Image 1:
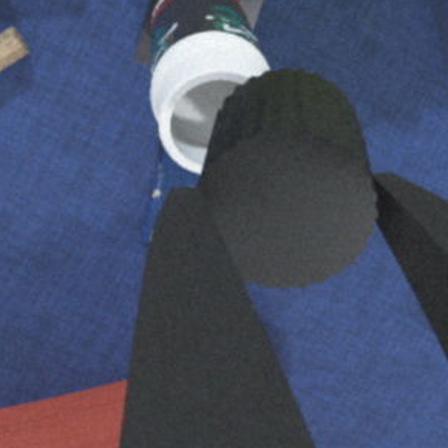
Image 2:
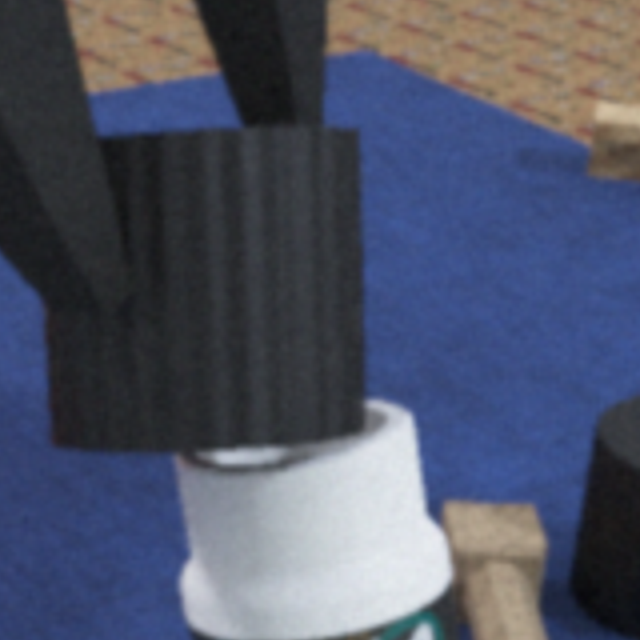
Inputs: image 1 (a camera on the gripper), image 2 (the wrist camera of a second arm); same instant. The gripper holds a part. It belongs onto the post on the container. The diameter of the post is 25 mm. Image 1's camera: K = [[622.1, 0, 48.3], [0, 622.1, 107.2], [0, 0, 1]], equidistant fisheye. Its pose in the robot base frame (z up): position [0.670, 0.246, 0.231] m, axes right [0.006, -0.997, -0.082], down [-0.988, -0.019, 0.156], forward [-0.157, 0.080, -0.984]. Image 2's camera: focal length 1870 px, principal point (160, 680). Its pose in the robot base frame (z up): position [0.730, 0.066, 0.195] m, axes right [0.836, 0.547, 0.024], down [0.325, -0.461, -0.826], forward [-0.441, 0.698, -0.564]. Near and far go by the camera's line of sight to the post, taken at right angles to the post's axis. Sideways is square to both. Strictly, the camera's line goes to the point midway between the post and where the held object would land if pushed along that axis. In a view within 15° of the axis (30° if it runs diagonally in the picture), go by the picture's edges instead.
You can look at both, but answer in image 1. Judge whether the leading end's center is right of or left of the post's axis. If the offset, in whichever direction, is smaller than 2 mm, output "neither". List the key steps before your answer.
Leading end at (286, 140), post at (218, 125)
Gap along the axis ≈ 4.1 mm
Pushed straight on, it lands at (283, 130)
Its miss has a component of 60.6 px right
Scale that way ≈ 4.78 px/mm
Offset = 60.6 / 4.78 = 12.7 mm
Final answer: Right
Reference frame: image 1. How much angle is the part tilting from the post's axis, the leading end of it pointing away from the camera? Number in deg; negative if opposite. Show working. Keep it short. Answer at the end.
If it were straight, the part would be seen about 31° from end-on
It's seen about 26° from end-on
Its back end leans 31 - 26 = 5° toward the camera, so its leading end points away from the camera
Final answer: 5
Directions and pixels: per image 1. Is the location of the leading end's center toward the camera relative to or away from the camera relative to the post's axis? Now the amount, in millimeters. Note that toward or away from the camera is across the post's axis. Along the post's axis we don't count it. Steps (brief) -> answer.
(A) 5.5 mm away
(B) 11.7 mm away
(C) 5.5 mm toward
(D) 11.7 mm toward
Image 1: leading end at (286, 140), post at (218, 125)
Image 2: leading end at (208, 435), post at (291, 433)
Let g be the gap along the axis, d the offset away from image 1's camera, and s the offset to the right in image 1
s ≈ 12.7 mm
In image 1 it looks 5.6 mm out along the axis: 0.47 g + 0.88 d - 0.09 s = 5.6
In image 2 it looks 1.2 mm out along the axis: 0.97 g + 0.05 d - 0.24 s = 1.2
Solving: g = 4.1 mm, d = 5.5 mm
Final answer: A
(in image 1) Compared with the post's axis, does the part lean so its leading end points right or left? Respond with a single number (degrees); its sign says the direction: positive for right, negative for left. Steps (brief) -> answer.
Leading end at (286, 140)
20 mm back along its center line: (285, 190)
If it were straight, that would be at (306, 195)
The difference has a component of 19.0 px left
At about 5.63 px/mm, that's 19.0 / 5.63 = 3.4 mm
Its back end leans asin(3.4 / 20) = 10° that way, so its leading end points right
Final answer: 10
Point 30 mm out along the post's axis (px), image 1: (233, 210)
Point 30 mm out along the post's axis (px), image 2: (243, 140)
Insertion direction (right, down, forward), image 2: [0.18, 0.92, 0.36]
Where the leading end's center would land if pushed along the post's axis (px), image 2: (215, 475)
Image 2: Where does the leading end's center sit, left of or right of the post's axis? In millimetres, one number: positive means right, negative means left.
-8.3
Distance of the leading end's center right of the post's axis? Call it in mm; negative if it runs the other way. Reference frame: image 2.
-8.3
